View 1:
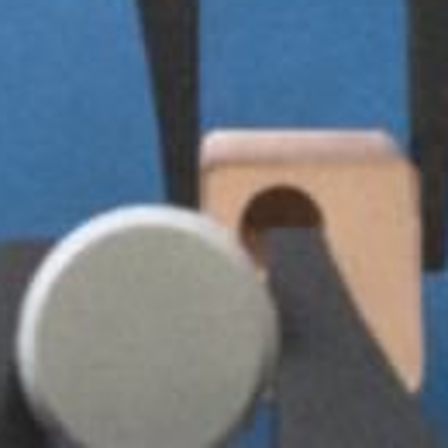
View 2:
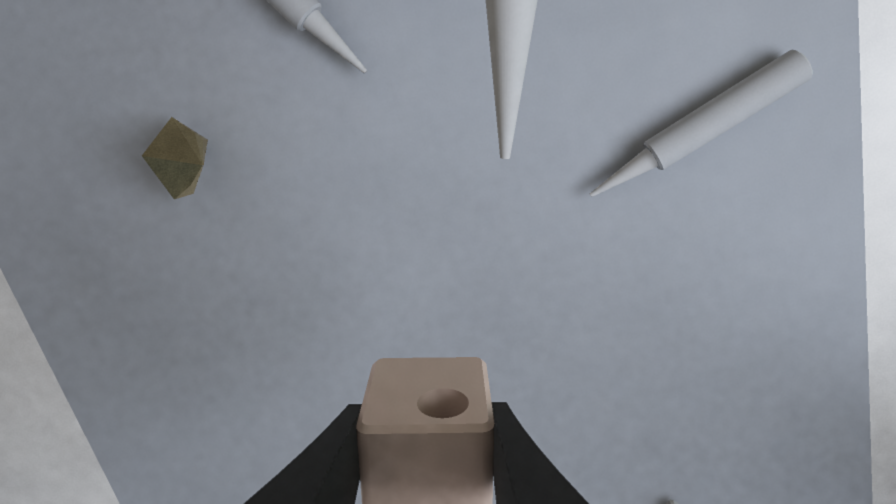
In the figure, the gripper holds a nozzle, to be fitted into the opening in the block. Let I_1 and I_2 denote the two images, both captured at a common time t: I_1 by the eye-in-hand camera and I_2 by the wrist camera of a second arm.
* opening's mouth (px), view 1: [282, 229]
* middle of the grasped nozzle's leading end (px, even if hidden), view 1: [181, 283]
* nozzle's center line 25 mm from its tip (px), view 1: [176, 291]
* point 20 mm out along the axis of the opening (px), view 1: [287, 253]
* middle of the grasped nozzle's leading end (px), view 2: [505, 157]
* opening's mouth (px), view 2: [442, 402]
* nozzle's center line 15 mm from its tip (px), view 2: [508, 82]
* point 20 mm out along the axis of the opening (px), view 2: [442, 328]
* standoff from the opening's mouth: 60.3 mm
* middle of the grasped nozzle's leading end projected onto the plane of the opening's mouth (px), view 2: [498, 410]
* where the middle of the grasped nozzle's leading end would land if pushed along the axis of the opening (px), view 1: [189, 204]
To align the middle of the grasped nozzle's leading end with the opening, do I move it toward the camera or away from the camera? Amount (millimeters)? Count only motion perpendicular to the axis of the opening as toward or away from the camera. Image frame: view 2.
3.0 mm away
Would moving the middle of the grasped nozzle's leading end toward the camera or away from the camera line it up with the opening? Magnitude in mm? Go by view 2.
3.0 mm away
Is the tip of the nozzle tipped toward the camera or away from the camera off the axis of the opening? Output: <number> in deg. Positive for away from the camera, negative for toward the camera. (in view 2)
9
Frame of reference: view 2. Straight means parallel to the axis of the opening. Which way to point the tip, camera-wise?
Toward the camera.
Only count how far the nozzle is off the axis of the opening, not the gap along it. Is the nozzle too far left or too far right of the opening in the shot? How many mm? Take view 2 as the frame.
Right, 13.6 mm
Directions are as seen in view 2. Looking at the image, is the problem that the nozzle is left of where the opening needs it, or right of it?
It's right of it.
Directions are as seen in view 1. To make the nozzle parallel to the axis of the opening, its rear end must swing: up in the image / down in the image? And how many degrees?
9° down
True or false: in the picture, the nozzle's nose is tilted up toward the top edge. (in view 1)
False
